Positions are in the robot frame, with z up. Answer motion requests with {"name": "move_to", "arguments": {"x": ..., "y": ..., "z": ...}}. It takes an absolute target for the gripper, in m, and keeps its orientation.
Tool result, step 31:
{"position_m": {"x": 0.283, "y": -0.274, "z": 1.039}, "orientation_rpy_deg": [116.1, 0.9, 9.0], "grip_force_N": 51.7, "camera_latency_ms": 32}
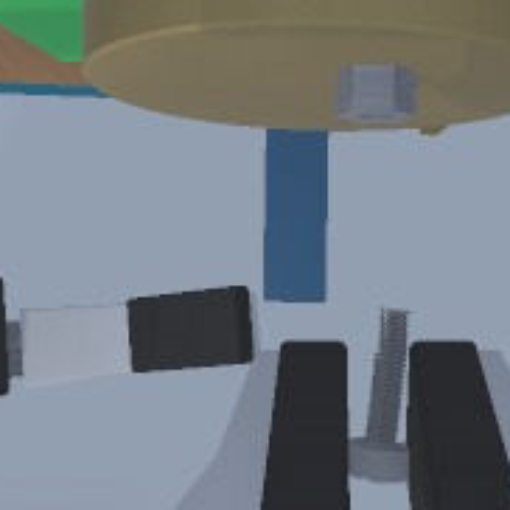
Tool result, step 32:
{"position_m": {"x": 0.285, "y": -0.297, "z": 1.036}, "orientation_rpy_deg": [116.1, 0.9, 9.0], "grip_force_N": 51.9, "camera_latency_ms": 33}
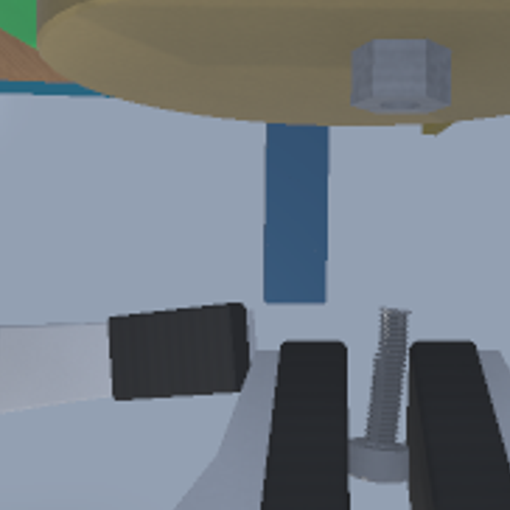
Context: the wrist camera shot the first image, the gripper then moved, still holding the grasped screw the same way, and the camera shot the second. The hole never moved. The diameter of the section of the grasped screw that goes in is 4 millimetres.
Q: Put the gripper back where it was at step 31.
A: {"name": "move_to", "arguments": {"x": 0.283, "y": -0.274, "z": 1.039}}

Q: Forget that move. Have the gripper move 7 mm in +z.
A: {"name": "move_to", "arguments": {"x": 0.285, "y": -0.297, "z": 1.043}}
